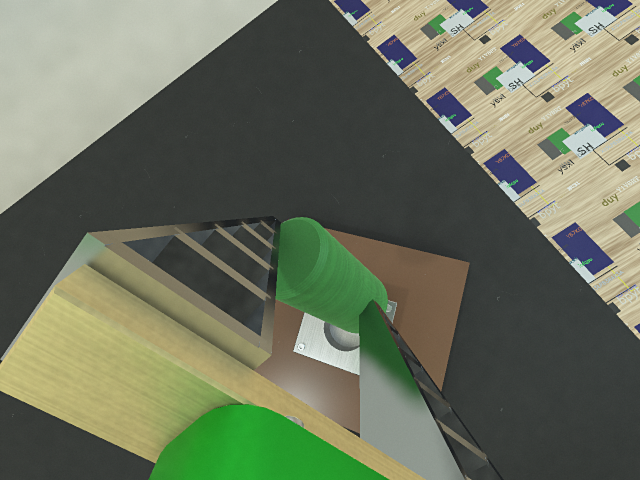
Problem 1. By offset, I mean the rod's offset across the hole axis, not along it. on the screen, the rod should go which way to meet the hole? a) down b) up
a

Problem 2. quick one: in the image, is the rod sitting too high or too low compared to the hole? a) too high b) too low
a

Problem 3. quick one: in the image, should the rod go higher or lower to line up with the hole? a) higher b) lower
b

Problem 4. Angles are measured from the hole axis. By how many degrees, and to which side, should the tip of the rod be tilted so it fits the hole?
16° to the left

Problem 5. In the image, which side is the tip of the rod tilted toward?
Right

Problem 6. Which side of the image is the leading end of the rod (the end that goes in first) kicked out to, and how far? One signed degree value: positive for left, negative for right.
-16°

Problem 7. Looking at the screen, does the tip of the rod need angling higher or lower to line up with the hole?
Higher

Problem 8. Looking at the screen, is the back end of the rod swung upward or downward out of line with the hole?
upward

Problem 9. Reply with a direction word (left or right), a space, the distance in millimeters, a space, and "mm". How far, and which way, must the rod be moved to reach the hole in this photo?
left 17.6 mm

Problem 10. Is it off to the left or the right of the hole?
right
